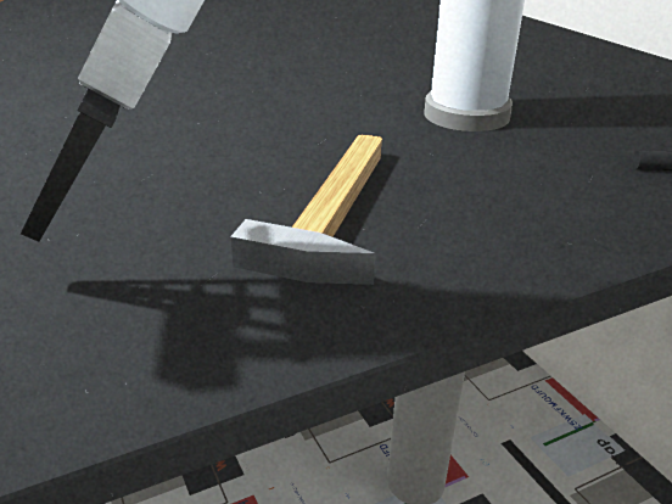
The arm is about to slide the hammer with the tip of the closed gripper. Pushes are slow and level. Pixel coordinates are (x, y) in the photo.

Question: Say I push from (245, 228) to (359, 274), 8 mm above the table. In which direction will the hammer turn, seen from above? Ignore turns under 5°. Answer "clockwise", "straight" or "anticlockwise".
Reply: clockwise
